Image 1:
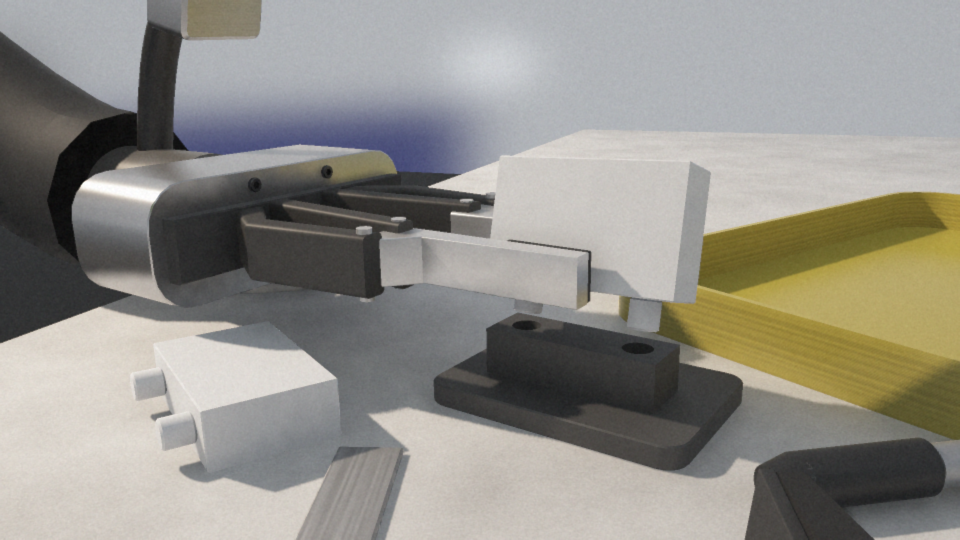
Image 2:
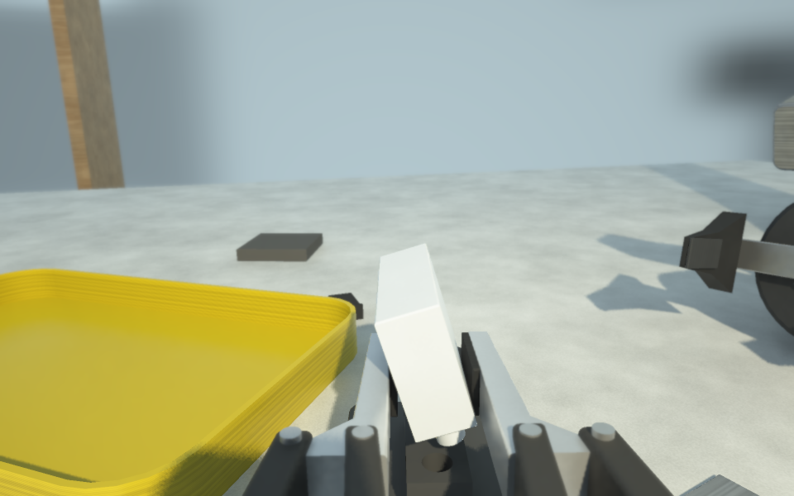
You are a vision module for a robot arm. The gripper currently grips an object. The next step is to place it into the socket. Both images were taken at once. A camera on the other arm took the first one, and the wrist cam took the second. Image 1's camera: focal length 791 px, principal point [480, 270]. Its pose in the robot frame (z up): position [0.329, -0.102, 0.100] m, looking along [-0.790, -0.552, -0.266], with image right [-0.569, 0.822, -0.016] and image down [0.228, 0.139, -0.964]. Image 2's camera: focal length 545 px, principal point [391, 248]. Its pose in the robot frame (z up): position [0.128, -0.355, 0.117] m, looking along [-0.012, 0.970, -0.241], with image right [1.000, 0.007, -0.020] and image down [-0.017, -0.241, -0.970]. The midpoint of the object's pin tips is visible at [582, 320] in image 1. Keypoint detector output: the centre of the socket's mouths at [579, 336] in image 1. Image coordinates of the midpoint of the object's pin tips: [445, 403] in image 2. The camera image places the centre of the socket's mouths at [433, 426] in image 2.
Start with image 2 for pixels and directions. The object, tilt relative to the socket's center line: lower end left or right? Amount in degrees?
right, 16 degrees
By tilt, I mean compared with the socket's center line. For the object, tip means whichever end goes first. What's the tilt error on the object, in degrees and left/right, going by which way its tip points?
16° right
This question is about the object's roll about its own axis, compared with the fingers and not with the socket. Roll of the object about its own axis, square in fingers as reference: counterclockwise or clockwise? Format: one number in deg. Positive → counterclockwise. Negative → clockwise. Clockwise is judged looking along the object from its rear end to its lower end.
0
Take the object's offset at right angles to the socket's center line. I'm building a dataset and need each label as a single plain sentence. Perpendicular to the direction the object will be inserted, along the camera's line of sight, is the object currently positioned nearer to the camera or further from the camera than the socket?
It is positioned further from the camera.
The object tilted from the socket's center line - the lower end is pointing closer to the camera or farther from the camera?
farther
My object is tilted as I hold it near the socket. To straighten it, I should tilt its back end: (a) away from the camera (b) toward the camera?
a
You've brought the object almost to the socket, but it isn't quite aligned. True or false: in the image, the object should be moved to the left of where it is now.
True
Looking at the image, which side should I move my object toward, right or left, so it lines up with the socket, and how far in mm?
Left, 4 mm
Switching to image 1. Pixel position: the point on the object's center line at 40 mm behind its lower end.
[599, 178]
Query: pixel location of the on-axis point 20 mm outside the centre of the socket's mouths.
[581, 269]
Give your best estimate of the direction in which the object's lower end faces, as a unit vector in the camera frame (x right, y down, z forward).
[-0.12, 0.99, 0.01]
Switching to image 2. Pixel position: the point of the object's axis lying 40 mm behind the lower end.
[408, 290]
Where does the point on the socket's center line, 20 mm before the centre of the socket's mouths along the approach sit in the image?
[432, 368]
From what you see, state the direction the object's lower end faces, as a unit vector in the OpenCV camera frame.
[0.30, 0.92, 0.26]
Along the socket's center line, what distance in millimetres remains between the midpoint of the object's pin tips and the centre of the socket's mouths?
6 mm
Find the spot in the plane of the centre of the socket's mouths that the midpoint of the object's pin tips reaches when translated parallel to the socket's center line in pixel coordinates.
[445, 421]
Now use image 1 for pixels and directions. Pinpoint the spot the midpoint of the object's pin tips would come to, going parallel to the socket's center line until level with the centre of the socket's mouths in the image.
[582, 342]
